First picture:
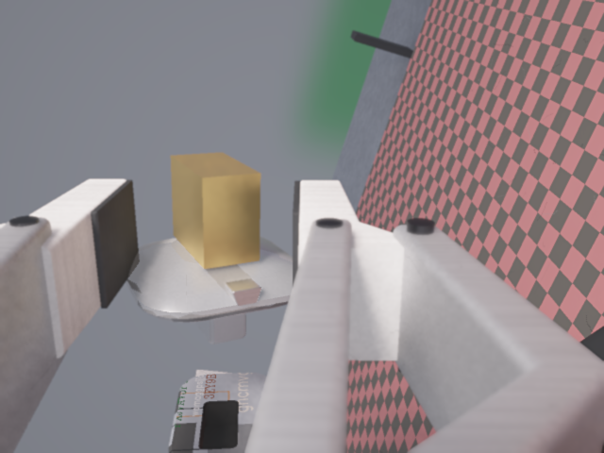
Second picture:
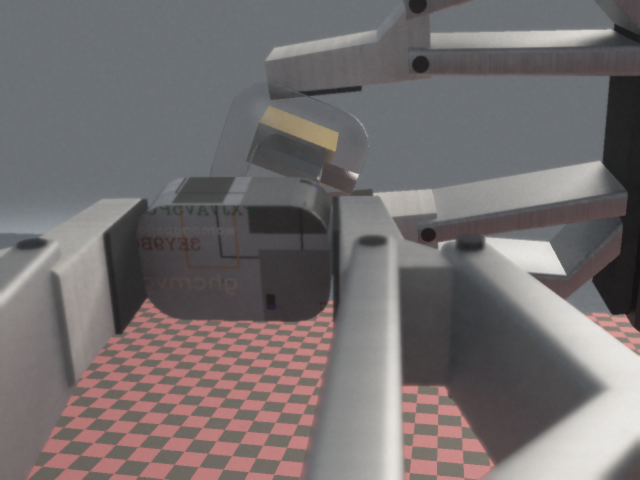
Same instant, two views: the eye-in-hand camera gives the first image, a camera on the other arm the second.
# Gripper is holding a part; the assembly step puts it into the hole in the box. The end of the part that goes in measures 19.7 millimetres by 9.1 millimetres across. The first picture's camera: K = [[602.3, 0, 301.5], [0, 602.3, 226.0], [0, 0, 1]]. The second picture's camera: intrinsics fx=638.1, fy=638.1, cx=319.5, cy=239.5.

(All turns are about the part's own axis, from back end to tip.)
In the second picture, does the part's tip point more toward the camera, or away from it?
Toward
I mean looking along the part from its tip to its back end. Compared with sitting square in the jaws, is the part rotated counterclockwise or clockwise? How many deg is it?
27° clockwise
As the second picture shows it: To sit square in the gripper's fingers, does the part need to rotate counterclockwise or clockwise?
Counterclockwise
